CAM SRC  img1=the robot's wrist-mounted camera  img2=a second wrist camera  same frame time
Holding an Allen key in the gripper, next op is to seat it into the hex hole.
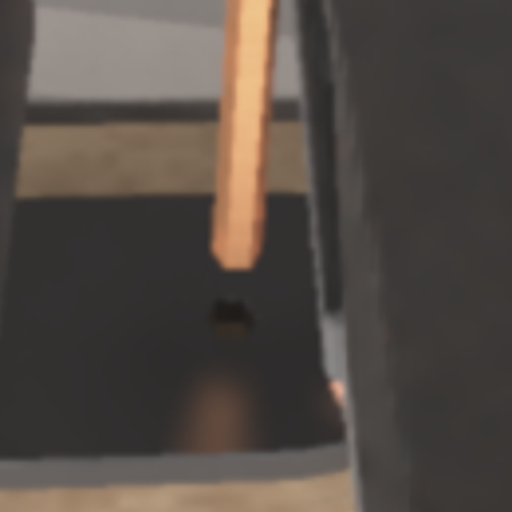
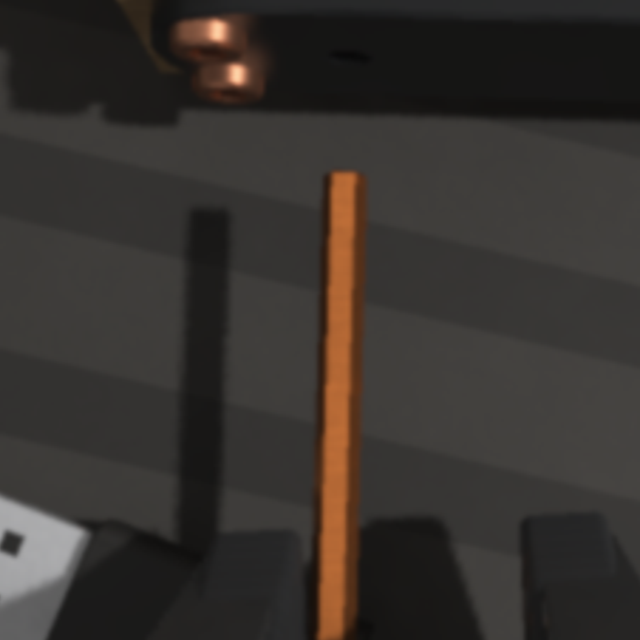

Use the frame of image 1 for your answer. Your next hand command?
It's lined up and straight, so slide it straight in.
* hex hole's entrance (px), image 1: (232, 317)
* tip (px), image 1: (236, 250)
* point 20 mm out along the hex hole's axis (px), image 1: (243, 174)
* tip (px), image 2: (345, 174)
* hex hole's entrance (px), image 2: (348, 57)
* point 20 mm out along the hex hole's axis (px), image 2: (340, 301)
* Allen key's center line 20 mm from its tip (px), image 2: (338, 422)
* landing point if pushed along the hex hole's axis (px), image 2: (349, 57)
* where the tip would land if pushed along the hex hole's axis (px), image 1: (231, 317)
